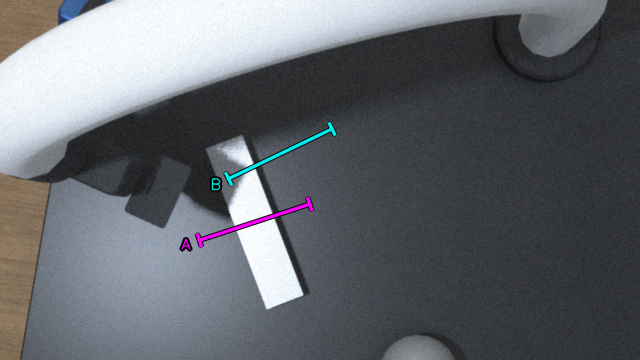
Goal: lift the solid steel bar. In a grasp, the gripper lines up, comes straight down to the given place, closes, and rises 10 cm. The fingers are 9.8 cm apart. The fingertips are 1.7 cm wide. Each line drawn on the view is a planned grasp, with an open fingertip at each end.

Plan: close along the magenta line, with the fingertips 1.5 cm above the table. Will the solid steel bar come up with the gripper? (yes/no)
yes
